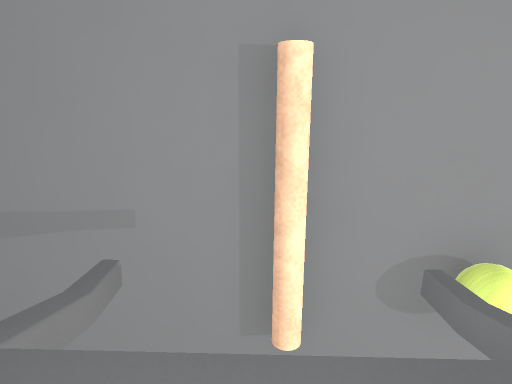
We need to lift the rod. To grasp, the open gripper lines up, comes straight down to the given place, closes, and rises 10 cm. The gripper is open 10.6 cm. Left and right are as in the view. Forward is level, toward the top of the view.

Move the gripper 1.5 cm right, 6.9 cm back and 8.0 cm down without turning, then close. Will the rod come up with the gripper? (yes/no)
yes

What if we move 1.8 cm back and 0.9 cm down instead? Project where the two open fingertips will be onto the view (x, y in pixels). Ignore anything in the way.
[134, 304] and [405, 312]

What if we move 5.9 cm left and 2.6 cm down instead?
[3, 245] and [254, 253]

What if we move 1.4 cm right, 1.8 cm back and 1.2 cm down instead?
[173, 301] and [438, 308]

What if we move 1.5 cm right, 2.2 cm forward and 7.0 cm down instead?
[195, 175] and [391, 182]

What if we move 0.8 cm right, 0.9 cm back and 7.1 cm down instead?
[184, 228] and [372, 234]

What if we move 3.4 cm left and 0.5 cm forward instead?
[19, 260] and [326, 269]
